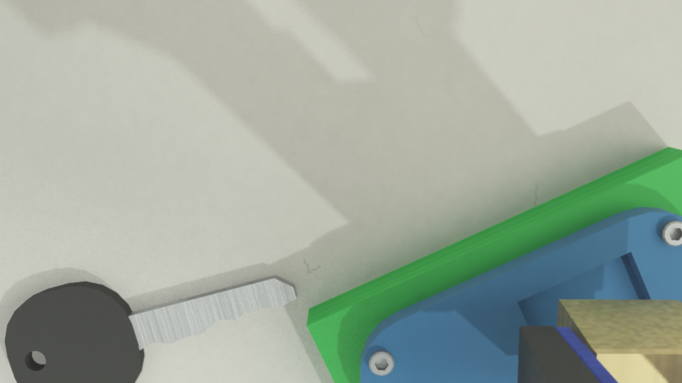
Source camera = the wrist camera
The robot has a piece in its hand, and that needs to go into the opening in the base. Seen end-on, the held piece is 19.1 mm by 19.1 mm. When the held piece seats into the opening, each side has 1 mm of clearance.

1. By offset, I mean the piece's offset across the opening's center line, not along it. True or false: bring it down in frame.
False
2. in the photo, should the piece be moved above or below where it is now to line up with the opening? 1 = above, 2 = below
1
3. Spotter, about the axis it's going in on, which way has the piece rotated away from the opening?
Clockwise
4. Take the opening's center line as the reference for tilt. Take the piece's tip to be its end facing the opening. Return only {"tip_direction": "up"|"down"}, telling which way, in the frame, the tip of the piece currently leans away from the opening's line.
{"tip_direction": "up"}
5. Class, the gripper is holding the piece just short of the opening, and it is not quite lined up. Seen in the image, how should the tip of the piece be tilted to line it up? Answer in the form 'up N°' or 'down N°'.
down 5°
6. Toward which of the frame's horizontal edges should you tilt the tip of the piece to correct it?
Toward the bottom edge
